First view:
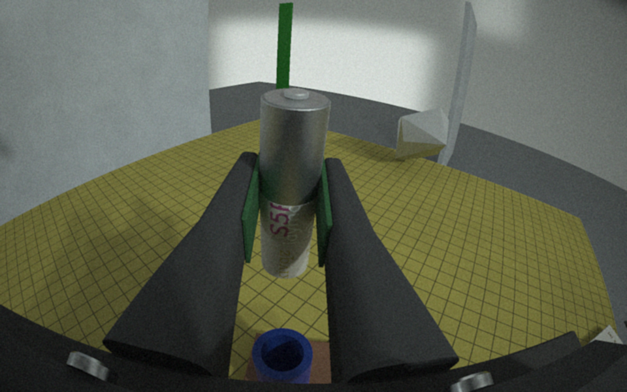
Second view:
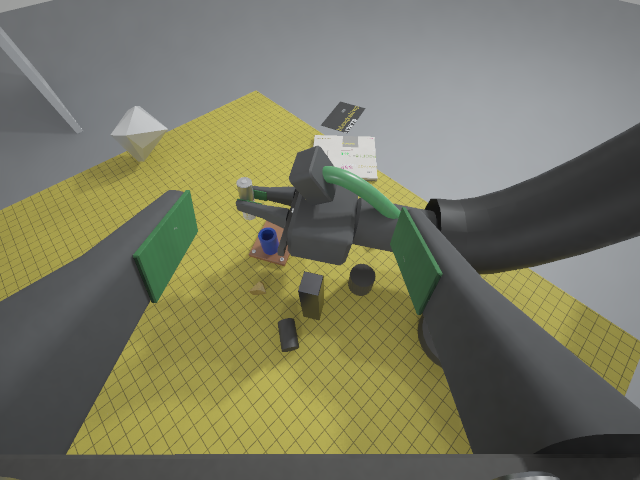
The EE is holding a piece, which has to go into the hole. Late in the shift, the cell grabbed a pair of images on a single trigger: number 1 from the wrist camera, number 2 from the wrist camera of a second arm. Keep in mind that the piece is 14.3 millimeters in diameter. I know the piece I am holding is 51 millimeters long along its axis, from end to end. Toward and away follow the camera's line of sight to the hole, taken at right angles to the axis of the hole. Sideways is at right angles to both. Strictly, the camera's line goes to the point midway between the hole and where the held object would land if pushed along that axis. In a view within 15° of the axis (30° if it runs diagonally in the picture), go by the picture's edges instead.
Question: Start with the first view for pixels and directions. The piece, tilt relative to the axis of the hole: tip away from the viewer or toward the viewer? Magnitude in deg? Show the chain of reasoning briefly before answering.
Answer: Tip at [284, 260]
50 mm back along its center line: [296, 96]
If it were straight, that would be at [287, 90]
The difference has a component of 4.5 px toward the viewer
At about 0.81 px/mm, that's 4.5 / 0.81 = 5.6 mm
Its top leans asin(5.6 / 50) = 6° that way, so its tip points away from the viewer
Final answer: away, 6°
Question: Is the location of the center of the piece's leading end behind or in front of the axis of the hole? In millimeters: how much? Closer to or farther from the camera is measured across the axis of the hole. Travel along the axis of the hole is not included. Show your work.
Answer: The first view: tip at [284, 260], hole at [282, 352]
The second view: tip at [249, 215], hole at [267, 234]
Let g be the gap along the axis, d the offset away from the first view's camera, and s the offset to the right in the first view
s ≈ 1.5 mm
In the first view it looks 27.8 mm out along the axis: 0.46 g + 0.89 d - 0.01 s = 27.8
In the second view it looks -11.5 mm across the axis (right is positive): -0.89 d + 0.45 s = -11.5
Solving: g = 34.0 mm, d = 13.7 mm
Final answer: behind, 13.7 mm
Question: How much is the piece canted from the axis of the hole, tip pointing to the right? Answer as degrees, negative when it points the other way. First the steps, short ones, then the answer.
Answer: Tip at [284, 260]
50 mm back along its center line: [296, 96]
If it were straight, that would be at [287, 90]
The difference has a component of 8.2 px to the right
At about 4.74 px/mm, that's 8.2 / 4.74 = 1.7 mm
Its top leans asin(1.7 / 50) = 2° that way, so its tip points to the left
Final answer: -2
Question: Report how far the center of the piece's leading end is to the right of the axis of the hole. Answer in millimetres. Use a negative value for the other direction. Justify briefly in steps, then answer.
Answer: Tip at [284, 260], hole at [282, 352]
Gap along the axis ≈ 34.4 mm
Pushed straight in, it lands at [285, 322]
Its miss has a component of 3.9 px to the right
Scale that way ≈ 2.67 px/mm
Offset = 3.9 / 2.67 = 1.5 mm
Final answer: 1.5
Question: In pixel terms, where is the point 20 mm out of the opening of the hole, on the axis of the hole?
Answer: [281, 323]
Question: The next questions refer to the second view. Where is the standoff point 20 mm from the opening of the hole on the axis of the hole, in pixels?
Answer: [264, 225]
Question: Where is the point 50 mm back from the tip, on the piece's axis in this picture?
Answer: [244, 182]
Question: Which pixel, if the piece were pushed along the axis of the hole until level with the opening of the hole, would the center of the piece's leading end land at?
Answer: [256, 232]
